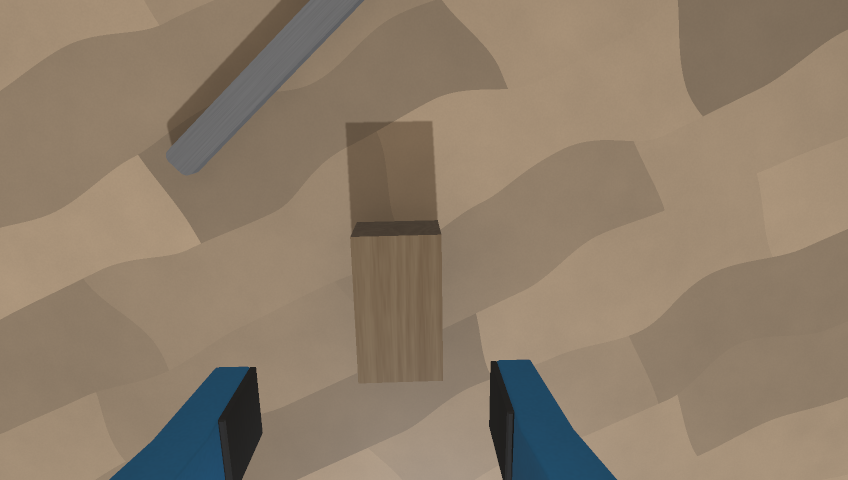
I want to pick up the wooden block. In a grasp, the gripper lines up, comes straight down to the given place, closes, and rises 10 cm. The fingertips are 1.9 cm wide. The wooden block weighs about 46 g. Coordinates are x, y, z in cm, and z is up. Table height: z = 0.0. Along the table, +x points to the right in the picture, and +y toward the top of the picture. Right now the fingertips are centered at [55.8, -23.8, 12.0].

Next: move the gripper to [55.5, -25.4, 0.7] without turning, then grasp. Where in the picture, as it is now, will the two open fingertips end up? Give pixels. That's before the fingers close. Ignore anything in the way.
[320, 302] and [445, 299]

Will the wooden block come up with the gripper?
Yes.
